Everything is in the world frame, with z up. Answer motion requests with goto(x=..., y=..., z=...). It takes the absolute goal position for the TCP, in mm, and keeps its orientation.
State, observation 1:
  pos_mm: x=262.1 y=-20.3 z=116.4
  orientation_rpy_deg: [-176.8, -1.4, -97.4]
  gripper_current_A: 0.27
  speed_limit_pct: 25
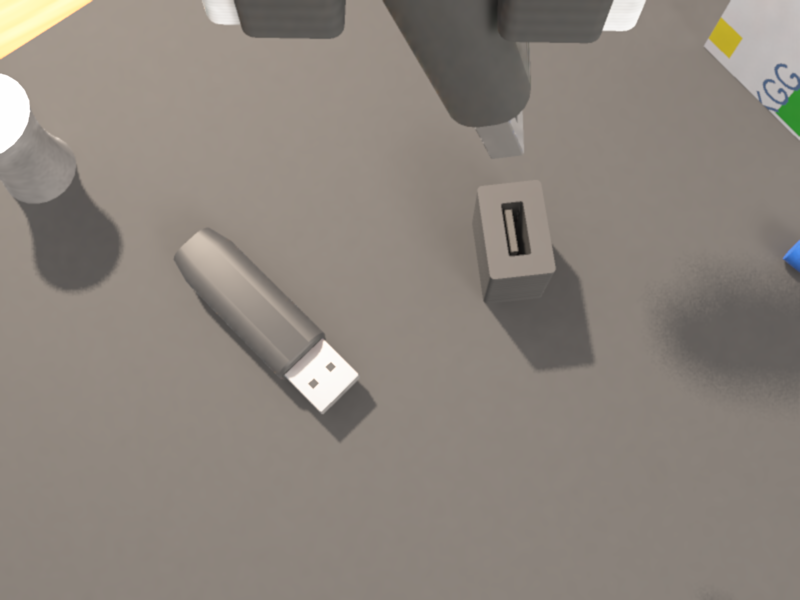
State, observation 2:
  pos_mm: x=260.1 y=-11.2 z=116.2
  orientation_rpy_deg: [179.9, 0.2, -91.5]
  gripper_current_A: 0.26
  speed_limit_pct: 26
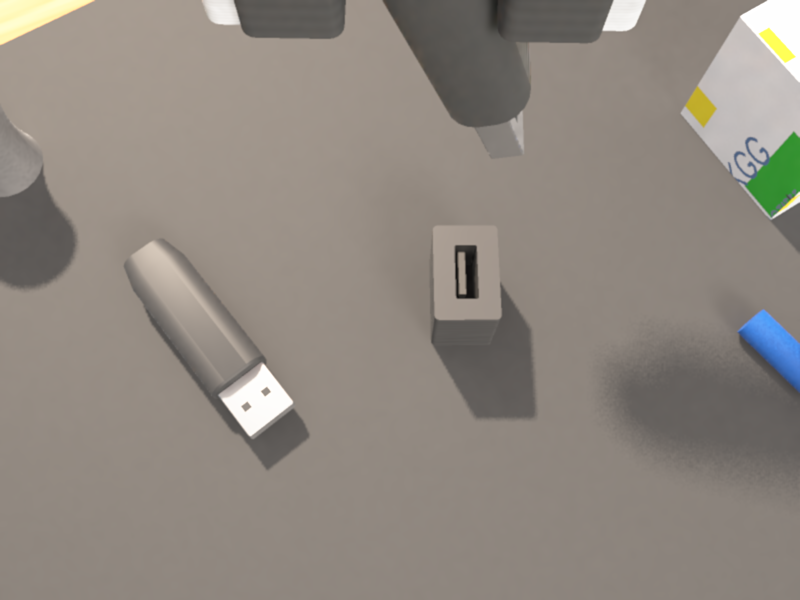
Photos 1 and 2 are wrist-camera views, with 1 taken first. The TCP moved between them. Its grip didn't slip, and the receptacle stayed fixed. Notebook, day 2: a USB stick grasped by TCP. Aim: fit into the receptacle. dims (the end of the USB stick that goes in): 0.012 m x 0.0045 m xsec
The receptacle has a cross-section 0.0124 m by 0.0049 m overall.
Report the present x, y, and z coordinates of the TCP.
x=260.1 y=-11.2 z=116.2

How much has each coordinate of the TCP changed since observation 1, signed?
x=-2.0 y=9.1 z=-0.2

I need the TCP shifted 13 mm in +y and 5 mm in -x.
goto(x=255.1, y=1.8, z=116.2)
